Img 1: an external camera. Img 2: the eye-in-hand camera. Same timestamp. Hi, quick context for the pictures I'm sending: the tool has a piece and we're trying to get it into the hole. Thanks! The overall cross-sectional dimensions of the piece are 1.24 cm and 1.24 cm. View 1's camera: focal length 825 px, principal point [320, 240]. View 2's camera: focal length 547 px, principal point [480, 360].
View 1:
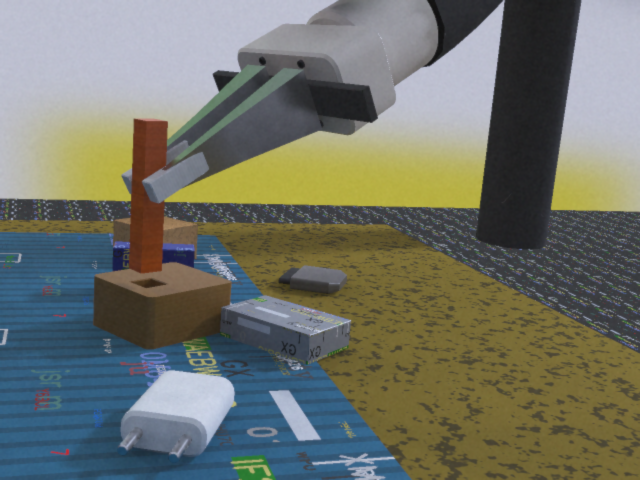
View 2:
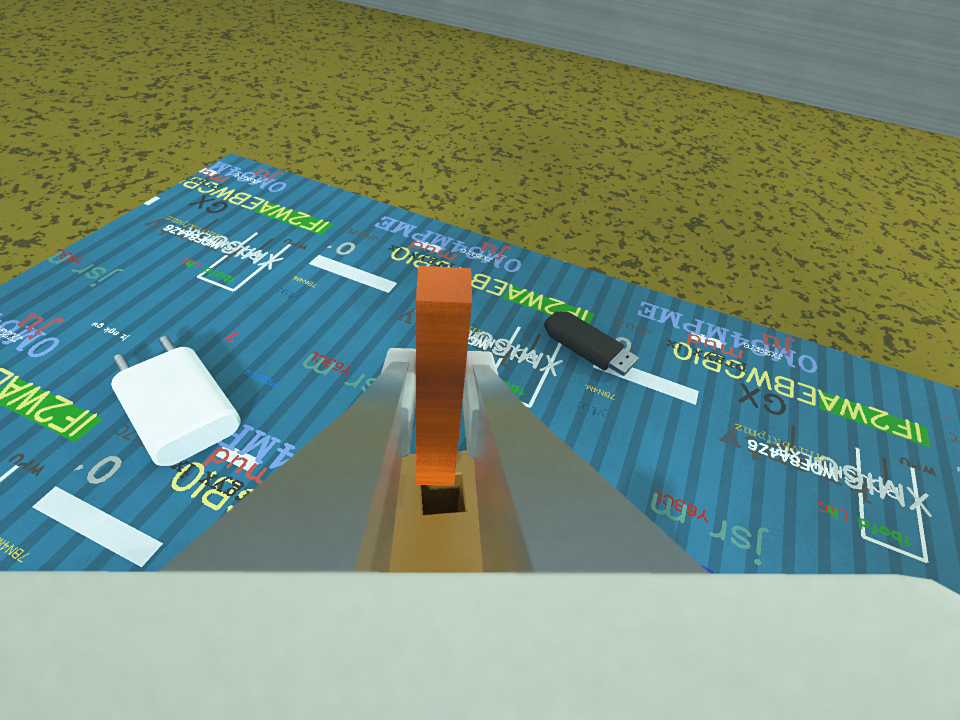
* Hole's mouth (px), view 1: [149, 282]
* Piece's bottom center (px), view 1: [145, 269]
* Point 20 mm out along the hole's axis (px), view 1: [150, 246]
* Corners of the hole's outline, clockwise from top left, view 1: [130, 281], [151, 278], [167, 284], [146, 287]
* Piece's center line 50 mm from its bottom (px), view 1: [148, 175]
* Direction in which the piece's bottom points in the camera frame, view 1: [-0.08, 0.97, 0.21]
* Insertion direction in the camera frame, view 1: [-0.08, 0.97, 0.21]
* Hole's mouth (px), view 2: [442, 493]
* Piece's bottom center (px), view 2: [435, 468]
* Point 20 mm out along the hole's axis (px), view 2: [444, 460]
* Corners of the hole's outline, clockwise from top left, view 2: [420, 476], [461, 473], [465, 510], [423, 514]
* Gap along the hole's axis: 8.4 mm
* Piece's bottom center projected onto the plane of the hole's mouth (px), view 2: [434, 481]
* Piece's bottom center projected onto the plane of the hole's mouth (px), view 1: [144, 285]

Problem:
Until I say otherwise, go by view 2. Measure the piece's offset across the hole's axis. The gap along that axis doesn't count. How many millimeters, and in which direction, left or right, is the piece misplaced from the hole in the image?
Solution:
2.9 mm, left

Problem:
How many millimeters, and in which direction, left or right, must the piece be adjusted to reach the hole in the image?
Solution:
2.9 mm, right

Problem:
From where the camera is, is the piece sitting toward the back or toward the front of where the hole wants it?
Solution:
back

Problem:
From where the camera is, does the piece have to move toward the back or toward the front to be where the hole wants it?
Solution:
front

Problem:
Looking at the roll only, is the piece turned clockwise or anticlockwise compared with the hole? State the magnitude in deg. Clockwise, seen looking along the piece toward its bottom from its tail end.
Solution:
Clockwise, 6 degrees

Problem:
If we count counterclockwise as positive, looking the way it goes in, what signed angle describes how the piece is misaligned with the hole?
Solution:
-6°
